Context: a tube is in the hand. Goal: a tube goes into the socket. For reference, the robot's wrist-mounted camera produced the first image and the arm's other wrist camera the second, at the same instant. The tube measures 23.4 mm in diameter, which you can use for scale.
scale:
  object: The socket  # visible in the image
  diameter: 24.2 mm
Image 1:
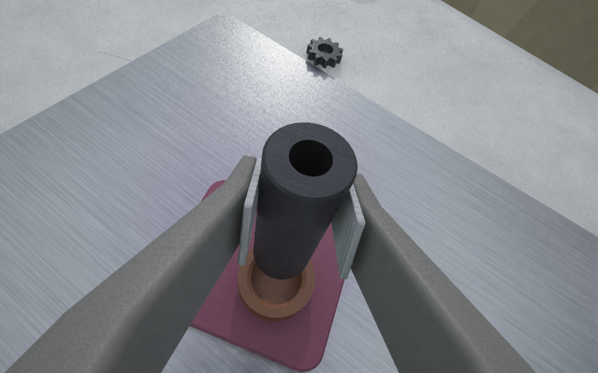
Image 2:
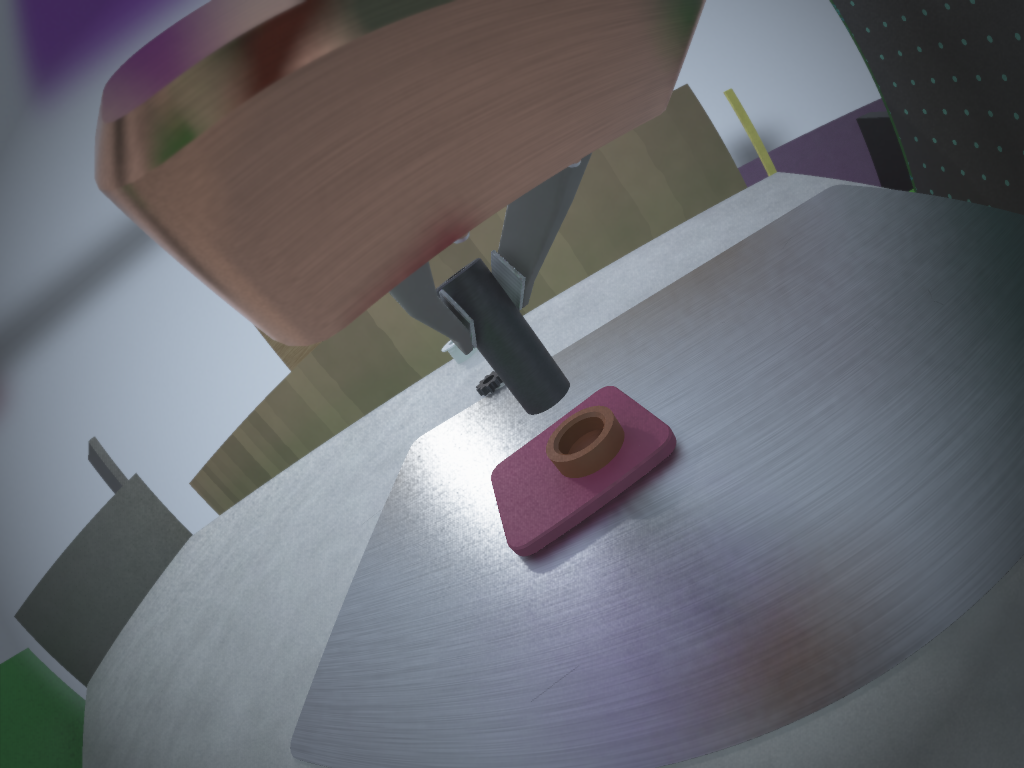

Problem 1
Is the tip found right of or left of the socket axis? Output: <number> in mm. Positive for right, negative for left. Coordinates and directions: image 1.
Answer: -1.5
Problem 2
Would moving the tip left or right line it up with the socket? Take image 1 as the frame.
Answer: Right
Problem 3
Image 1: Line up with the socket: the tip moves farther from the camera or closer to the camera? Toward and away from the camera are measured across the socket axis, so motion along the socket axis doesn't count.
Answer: Closer
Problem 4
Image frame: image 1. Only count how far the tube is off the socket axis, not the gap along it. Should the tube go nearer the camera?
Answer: Yes
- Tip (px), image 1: [281, 251]
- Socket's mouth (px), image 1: [277, 276]
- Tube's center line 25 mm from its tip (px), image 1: [289, 227]
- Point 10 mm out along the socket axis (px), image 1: [279, 270]
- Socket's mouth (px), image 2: [578, 432]
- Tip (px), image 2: [547, 396]
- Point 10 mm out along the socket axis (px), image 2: [567, 417]
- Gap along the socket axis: 22.2 mm
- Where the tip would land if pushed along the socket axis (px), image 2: [572, 431]
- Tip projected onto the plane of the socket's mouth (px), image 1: [276, 267]
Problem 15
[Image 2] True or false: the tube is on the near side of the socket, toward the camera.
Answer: False
